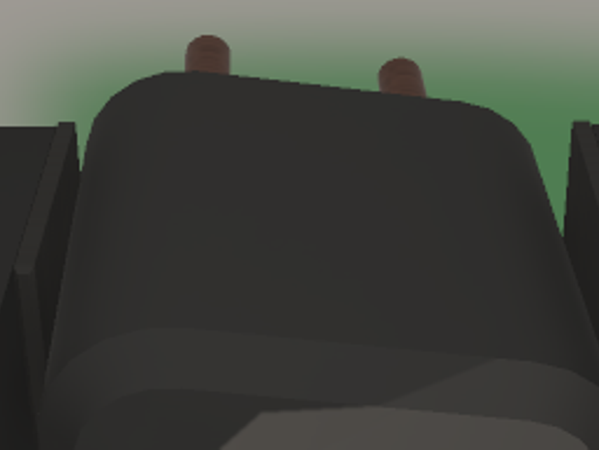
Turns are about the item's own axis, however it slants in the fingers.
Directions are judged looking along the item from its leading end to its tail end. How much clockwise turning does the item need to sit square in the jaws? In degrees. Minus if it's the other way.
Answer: 10
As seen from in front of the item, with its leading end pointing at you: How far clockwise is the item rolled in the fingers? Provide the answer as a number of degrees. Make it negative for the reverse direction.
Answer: -10
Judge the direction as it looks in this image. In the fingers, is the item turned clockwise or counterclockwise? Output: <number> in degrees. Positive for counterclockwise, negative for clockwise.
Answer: -10
